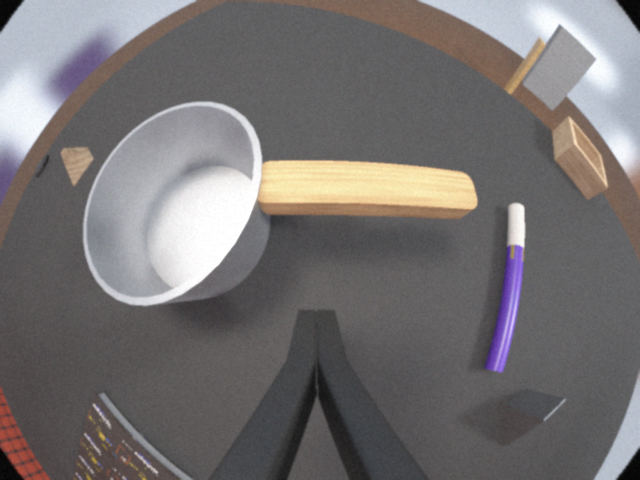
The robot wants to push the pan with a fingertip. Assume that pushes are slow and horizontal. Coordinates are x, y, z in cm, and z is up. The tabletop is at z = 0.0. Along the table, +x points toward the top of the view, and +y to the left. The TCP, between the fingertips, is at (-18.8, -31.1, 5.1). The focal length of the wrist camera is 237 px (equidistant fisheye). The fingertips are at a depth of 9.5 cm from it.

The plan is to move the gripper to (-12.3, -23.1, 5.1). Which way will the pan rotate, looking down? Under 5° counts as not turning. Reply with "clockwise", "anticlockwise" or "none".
none

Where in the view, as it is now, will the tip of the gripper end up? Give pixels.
(173, 196)

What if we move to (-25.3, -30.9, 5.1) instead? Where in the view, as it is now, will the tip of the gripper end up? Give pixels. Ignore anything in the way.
(312, 457)

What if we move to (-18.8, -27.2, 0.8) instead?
(253, 322)

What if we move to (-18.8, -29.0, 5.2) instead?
(267, 330)
